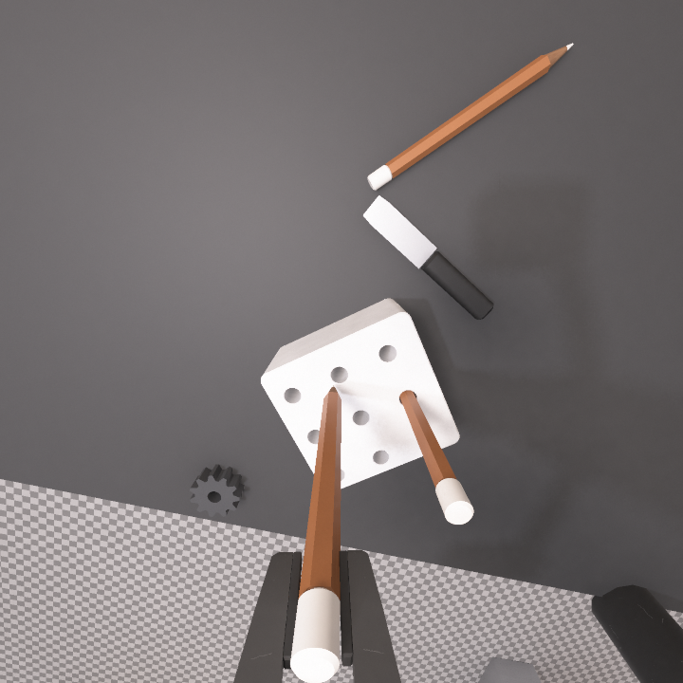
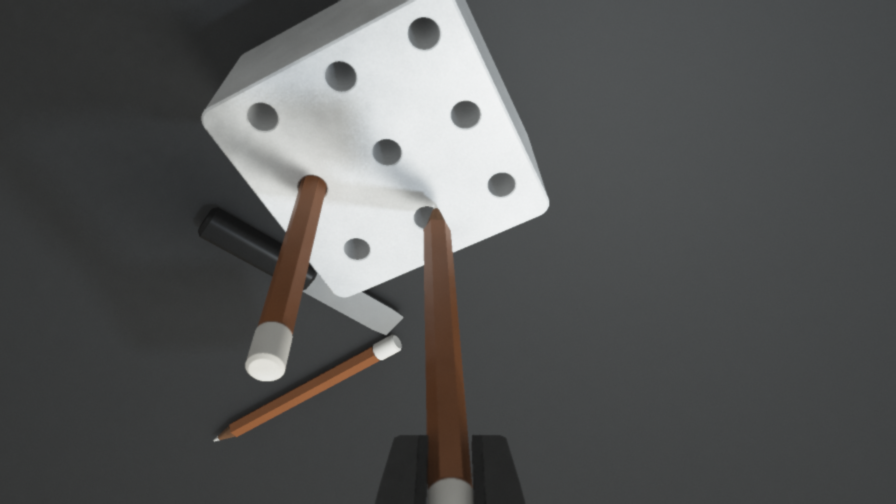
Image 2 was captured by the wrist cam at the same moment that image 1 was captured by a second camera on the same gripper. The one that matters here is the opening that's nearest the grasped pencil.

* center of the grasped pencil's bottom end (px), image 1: (333, 386)
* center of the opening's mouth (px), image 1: (339, 375)
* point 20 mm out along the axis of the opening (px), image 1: (339, 388)
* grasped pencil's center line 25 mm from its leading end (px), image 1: (332, 405)
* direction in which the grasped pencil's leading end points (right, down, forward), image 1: [-0.01, -0.31, 0.95]
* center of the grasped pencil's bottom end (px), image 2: (435, 205)
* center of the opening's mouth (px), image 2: (427, 218)
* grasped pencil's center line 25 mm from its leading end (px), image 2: (437, 242)
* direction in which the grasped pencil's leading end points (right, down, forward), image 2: [-0.04, -0.56, 0.83]
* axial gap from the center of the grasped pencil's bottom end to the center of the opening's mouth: 1.2 mm
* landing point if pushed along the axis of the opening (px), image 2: (435, 203)
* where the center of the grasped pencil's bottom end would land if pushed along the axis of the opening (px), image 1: (333, 385)
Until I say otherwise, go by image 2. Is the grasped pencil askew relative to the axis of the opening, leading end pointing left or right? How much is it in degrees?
0°
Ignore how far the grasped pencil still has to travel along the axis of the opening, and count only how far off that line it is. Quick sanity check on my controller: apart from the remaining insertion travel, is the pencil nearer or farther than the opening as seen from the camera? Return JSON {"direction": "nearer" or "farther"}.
{"direction": "nearer"}
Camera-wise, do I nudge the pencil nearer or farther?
farther
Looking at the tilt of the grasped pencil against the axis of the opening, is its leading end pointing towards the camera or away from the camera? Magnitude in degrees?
1° away
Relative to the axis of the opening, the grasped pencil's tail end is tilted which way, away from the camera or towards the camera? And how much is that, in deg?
1° towards
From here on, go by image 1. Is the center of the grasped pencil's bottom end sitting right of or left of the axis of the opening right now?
left
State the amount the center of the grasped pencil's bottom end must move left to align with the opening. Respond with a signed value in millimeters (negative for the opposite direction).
-3.2
